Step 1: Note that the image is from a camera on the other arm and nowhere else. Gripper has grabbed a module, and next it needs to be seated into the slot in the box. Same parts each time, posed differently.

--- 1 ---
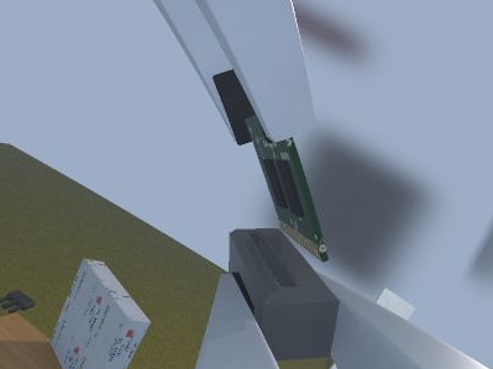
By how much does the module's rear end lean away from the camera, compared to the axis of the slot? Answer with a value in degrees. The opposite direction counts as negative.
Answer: 1
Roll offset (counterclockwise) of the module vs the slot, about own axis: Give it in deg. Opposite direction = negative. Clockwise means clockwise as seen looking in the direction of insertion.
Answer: 0
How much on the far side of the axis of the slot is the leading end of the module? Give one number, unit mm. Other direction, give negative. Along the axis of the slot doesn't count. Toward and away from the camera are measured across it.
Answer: 3.5

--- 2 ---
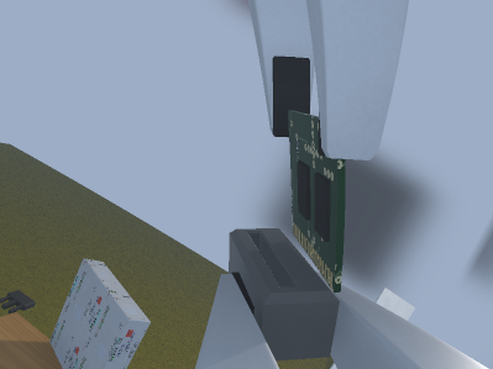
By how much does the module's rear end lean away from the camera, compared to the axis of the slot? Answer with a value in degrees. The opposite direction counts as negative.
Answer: -3
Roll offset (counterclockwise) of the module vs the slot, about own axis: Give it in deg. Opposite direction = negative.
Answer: -2
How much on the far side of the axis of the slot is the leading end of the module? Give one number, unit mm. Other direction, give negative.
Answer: -2.5

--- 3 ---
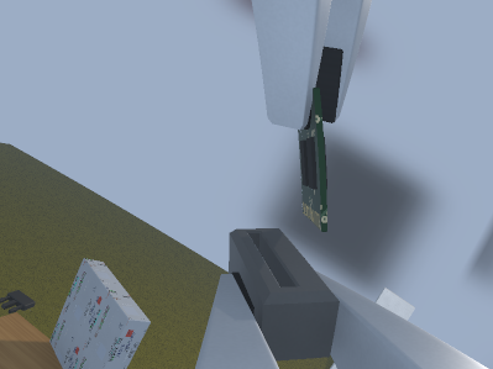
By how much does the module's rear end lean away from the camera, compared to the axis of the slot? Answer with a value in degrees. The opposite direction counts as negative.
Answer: 7
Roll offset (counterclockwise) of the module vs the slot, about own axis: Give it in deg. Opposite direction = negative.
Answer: -11
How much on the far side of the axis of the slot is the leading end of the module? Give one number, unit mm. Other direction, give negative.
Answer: 15.5

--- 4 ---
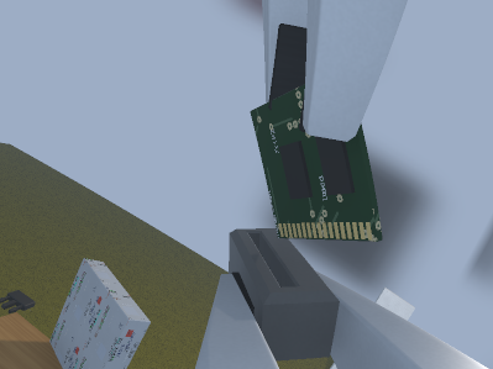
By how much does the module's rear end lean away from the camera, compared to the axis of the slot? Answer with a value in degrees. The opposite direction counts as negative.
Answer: 10
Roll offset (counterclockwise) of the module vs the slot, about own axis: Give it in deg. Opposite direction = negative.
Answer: 20
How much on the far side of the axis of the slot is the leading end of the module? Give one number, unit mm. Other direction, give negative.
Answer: -7.2

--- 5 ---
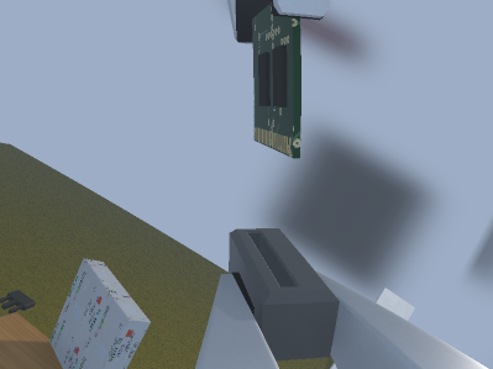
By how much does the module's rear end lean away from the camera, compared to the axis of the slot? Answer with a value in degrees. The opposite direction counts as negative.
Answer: 0
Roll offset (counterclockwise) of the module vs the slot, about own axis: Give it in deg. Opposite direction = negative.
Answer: 0
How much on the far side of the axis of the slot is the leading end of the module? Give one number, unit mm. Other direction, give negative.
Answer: 0.0

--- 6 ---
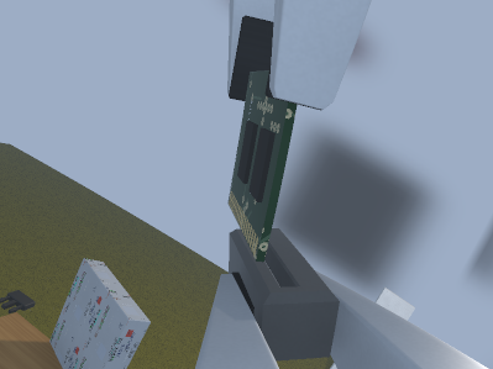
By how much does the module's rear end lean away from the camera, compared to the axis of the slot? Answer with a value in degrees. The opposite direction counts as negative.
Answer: -1
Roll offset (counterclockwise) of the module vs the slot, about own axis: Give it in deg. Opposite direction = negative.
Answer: 0
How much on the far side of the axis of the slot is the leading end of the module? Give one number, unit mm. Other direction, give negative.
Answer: -11.9

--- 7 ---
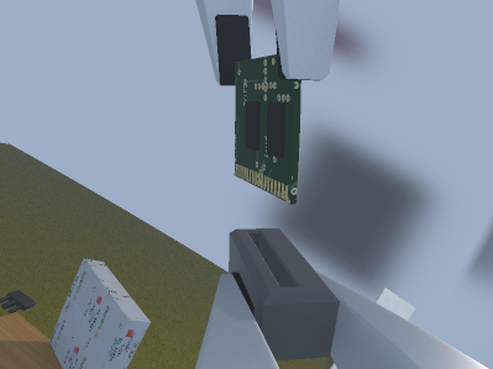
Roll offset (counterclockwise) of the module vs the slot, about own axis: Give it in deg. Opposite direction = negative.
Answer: 11
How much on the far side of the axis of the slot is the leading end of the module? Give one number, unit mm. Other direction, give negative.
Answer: 9.9

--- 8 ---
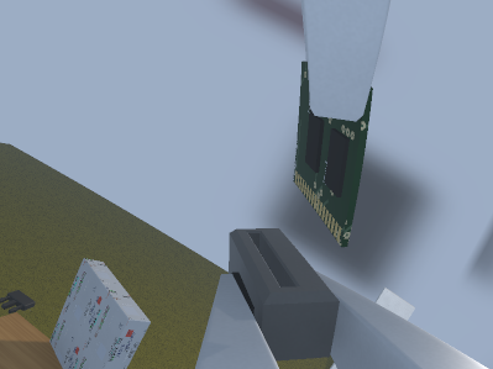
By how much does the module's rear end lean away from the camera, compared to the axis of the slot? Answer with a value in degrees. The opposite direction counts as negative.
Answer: -11
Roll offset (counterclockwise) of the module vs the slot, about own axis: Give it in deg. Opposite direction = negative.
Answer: 1
